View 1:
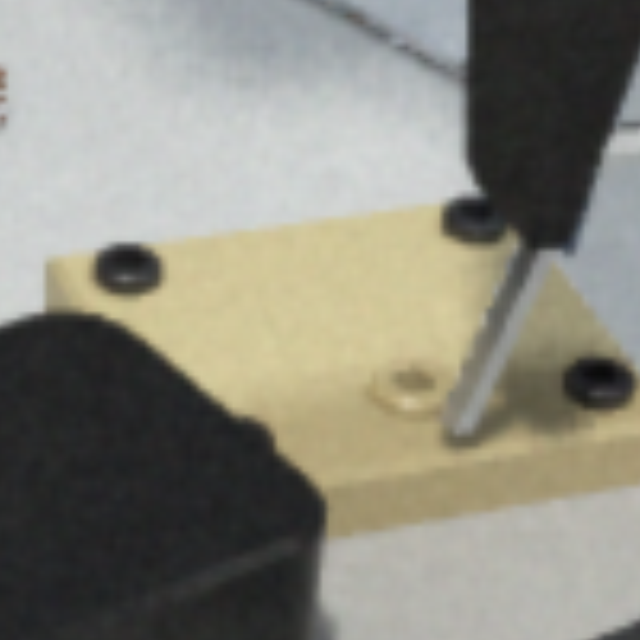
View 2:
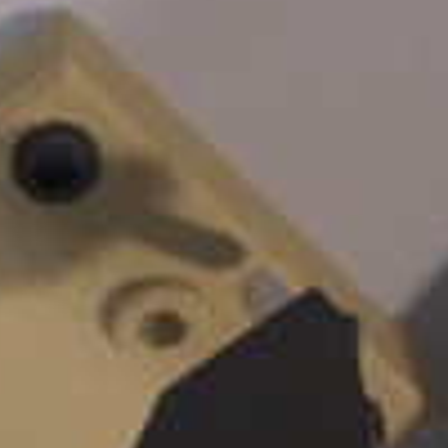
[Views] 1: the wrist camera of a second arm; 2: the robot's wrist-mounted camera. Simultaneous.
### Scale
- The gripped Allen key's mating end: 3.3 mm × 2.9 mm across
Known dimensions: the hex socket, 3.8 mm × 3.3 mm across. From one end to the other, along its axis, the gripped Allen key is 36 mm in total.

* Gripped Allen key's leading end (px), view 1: (456, 420)
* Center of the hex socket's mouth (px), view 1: (413, 379)
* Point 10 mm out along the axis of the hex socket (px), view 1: (425, 278)
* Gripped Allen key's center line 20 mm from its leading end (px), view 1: (527, 268)
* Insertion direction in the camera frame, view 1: [-0.12, 0.84, 0.53]
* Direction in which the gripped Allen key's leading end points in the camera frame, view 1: [-0.30, 0.62, 0.73]
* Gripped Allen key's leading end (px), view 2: (258, 286)
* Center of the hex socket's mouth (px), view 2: (161, 331)
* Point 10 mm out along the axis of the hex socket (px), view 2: (163, 439)
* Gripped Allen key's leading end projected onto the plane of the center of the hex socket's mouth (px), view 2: (257, 268)
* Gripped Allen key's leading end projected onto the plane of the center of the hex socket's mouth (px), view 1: (454, 437)
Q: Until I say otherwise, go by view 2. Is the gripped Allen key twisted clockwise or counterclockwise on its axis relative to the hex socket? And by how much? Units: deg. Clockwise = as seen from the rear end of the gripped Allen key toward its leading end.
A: Unclear from this view: probably between 14.0° clockwise and 15.0° counterclockwise. I'd look again from closer, or from another side.
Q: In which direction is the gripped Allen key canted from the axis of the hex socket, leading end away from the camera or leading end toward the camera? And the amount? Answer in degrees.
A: Unclear from this view: probably between 9.0° toward and 22.0° away. A closer look or another angle would help.
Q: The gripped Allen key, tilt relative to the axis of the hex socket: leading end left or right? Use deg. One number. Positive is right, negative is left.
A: -13.7
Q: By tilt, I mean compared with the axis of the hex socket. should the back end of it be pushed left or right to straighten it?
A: left
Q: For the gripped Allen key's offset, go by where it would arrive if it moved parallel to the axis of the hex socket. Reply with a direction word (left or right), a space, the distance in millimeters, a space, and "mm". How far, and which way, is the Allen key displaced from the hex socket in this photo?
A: right 7 mm
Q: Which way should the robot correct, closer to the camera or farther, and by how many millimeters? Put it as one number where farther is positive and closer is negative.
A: +5 mm
